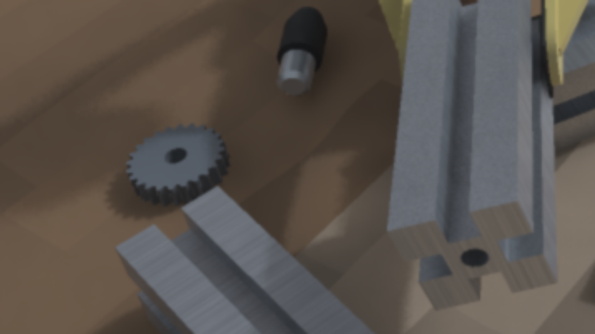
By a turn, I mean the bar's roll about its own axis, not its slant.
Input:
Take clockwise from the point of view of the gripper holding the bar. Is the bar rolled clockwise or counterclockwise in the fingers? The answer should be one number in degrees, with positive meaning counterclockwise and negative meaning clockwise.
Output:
-10.9
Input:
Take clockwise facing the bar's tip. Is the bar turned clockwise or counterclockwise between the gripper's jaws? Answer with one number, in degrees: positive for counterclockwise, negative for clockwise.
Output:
10.9
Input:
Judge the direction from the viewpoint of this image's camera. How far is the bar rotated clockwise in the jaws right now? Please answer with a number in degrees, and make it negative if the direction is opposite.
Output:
-10.9
